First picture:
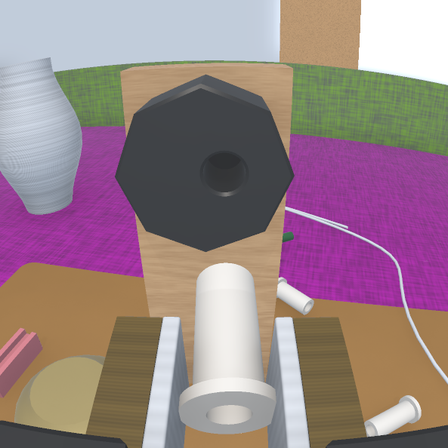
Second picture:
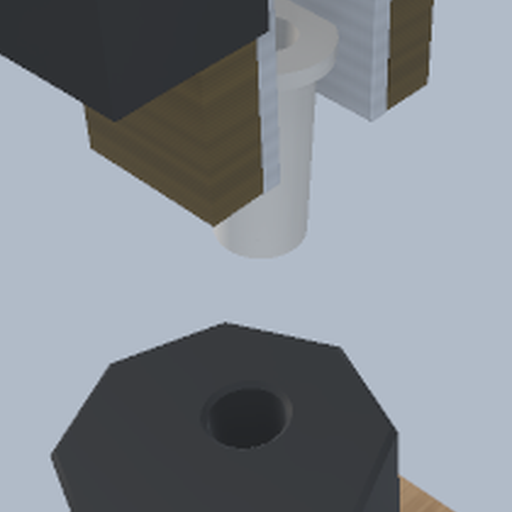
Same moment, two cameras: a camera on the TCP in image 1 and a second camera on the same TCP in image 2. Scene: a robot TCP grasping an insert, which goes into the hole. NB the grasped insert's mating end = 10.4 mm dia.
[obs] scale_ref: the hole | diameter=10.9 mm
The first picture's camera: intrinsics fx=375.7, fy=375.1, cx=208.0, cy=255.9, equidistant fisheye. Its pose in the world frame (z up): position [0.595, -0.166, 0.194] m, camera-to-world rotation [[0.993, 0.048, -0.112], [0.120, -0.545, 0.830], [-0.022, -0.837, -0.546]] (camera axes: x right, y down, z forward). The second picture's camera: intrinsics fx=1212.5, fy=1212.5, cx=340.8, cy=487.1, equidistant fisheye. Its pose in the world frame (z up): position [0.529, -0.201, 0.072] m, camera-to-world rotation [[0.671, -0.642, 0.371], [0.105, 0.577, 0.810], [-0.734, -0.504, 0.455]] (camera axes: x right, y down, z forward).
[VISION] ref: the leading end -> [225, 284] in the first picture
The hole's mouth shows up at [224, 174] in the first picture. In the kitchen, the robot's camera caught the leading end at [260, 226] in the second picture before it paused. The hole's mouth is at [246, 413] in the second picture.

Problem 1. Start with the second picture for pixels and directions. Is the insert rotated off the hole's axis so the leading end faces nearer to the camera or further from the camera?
Further
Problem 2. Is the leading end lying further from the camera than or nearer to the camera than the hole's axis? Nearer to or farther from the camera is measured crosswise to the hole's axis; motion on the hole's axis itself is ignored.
Nearer
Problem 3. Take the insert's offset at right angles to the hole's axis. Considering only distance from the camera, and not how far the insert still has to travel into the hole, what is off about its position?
It is too close to the camera
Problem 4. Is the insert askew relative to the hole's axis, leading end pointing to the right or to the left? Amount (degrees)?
6° left
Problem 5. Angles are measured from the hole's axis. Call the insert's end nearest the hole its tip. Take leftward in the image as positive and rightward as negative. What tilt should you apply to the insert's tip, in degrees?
-6°
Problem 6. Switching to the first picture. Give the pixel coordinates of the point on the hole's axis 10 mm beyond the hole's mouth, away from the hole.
[224, 189]
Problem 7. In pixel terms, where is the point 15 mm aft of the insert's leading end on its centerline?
[227, 352]
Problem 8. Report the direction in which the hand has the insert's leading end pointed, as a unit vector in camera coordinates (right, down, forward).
[0.01, -0.65, 0.76]
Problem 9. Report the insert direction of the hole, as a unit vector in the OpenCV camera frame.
[0.04, -0.55, 0.84]
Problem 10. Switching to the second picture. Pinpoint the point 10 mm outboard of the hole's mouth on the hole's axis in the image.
[237, 361]
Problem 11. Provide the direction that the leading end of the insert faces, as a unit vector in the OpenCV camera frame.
[-0.07, 0.57, 0.82]
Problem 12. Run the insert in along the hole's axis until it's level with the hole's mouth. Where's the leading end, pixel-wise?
[288, 439]
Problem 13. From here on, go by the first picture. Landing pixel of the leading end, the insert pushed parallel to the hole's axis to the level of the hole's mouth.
[225, 200]
